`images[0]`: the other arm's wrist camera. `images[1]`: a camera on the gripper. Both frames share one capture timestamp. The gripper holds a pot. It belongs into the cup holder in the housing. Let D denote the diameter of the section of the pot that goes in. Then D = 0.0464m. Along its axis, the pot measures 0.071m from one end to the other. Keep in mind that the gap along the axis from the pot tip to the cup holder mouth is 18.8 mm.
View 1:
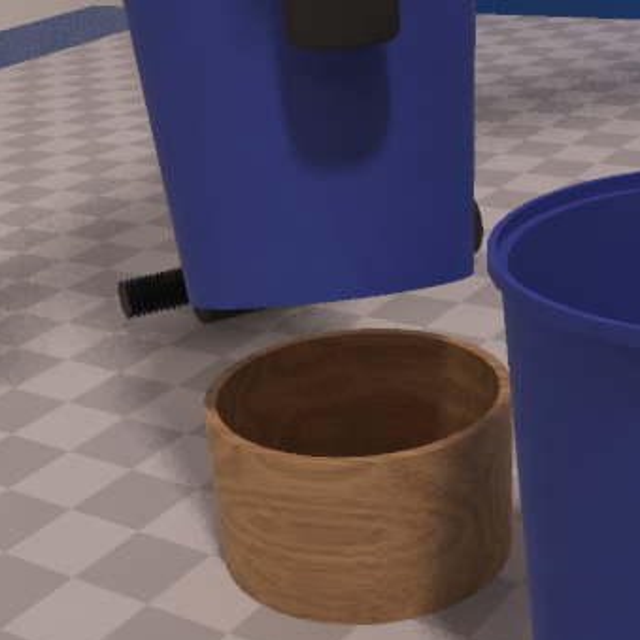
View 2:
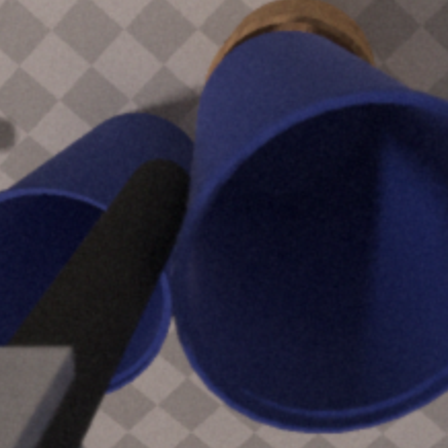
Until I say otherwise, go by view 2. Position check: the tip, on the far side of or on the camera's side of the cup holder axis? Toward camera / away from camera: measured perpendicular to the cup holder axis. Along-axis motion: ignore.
Camera's side

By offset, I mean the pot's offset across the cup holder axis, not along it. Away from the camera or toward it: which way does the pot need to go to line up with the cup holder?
away

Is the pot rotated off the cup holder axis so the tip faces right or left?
Left
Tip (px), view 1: (331, 287)
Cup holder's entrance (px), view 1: (356, 389)
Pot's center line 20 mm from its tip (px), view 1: (317, 160)
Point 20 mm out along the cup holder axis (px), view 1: (349, 277)
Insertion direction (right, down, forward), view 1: [0.08, 0.84, 0.53]
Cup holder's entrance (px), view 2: (291, 102)
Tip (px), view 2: (285, 114)
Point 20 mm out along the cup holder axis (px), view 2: (285, 127)
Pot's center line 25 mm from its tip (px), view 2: (305, 153)
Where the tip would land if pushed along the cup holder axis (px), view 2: (291, 92)
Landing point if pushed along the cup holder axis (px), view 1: (339, 391)

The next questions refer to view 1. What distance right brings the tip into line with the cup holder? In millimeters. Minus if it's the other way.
3

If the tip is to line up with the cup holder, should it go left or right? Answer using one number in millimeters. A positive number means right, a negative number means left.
3
